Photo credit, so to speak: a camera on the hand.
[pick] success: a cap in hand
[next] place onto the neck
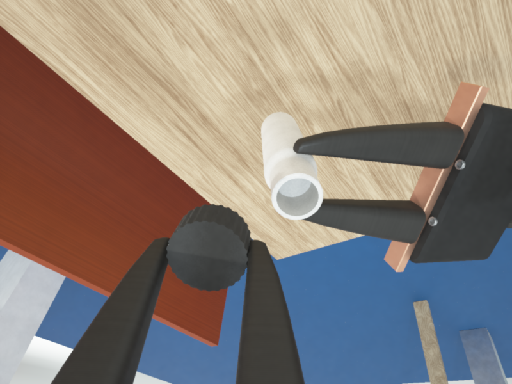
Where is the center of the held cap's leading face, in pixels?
(214, 237)
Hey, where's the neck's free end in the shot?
(297, 197)
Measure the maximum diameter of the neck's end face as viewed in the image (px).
50
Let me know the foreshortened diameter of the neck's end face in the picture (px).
44
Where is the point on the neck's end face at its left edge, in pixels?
(272, 198)
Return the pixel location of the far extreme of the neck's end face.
(296, 219)
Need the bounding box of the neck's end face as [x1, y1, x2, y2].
[272, 174, 322, 219]
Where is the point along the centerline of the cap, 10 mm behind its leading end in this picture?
(208, 252)
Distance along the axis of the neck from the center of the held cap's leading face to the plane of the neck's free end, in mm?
17.8 mm
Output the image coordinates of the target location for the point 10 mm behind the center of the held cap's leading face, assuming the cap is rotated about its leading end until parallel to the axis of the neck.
(211, 254)
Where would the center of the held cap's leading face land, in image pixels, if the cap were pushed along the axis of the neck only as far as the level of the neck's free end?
(219, 213)
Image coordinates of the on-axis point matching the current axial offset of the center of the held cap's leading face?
(303, 219)
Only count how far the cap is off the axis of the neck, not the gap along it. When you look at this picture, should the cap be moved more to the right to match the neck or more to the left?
right
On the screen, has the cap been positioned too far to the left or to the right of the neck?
It has been positioned too far to the left.
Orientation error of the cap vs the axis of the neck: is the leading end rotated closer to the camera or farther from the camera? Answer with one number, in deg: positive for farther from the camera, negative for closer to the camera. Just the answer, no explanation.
3
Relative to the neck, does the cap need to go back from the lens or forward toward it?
Forward toward the lens, 6.3 mm.
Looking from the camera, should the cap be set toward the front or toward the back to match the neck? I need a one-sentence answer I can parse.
It should be set toward the front.
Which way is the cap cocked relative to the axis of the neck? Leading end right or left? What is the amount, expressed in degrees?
4 degrees right
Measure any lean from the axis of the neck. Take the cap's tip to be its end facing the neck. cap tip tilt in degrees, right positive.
4
